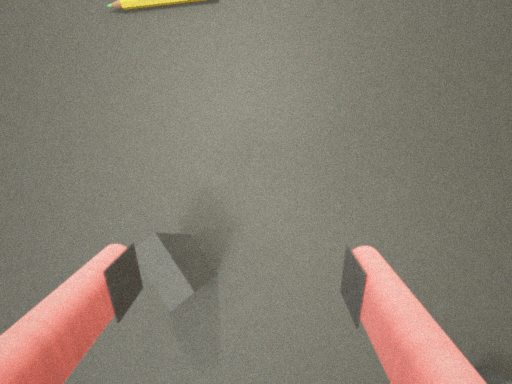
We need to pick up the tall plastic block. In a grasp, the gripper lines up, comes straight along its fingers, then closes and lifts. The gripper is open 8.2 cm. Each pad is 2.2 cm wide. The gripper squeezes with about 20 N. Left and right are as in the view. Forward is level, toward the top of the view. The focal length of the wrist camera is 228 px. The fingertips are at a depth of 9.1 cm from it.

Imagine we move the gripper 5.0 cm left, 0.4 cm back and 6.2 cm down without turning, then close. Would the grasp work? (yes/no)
yes
